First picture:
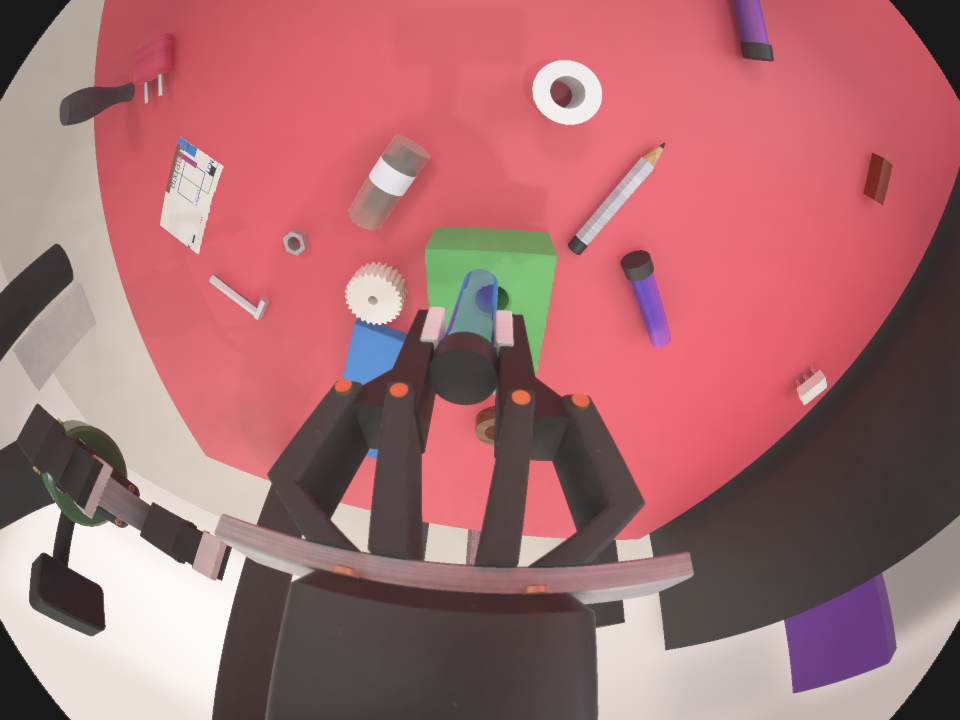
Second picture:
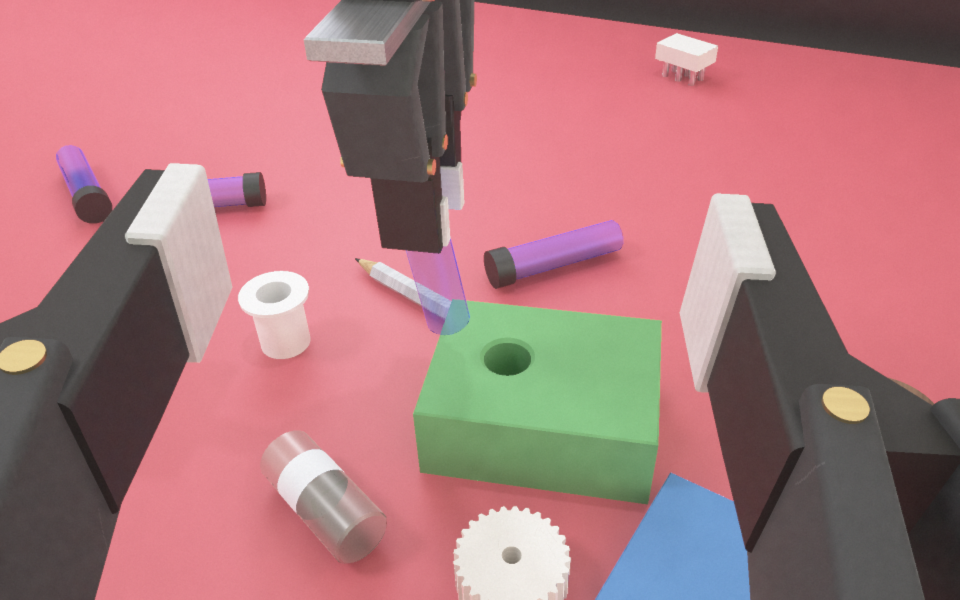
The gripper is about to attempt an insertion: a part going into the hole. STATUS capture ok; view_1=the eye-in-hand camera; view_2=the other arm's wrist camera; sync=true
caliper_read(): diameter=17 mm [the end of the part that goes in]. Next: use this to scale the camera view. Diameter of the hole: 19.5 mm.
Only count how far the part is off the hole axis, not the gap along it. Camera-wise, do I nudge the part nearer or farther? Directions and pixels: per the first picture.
farther
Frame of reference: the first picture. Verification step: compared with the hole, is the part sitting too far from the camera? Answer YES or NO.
NO
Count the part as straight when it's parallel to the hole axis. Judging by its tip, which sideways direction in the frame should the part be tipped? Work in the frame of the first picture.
Left
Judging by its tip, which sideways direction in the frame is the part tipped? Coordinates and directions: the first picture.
Right
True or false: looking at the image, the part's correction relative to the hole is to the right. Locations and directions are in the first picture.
True
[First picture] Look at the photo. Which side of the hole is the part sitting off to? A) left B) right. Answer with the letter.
A
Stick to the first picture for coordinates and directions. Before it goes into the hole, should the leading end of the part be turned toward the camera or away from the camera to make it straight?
toward
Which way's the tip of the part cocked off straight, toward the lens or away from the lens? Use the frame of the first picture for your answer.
Away
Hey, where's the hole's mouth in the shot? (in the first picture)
(491, 301)
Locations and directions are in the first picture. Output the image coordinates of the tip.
(480, 284)
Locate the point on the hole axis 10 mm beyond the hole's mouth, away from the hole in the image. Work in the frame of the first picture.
(491, 311)
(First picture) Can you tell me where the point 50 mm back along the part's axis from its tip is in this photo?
(470, 336)
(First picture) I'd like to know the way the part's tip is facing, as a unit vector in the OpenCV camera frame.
[0.07, -0.55, 0.83]
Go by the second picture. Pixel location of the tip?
(449, 321)
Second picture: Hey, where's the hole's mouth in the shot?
(507, 356)
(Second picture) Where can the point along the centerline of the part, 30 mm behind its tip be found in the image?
(432, 261)
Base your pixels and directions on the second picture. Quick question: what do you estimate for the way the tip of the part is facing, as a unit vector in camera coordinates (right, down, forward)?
[0.17, 0.76, 0.63]
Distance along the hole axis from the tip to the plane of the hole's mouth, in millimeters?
20.8 mm
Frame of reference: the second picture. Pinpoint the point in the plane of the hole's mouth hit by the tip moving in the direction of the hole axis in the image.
(451, 360)
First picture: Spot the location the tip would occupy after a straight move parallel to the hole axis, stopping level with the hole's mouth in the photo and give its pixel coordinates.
(482, 265)
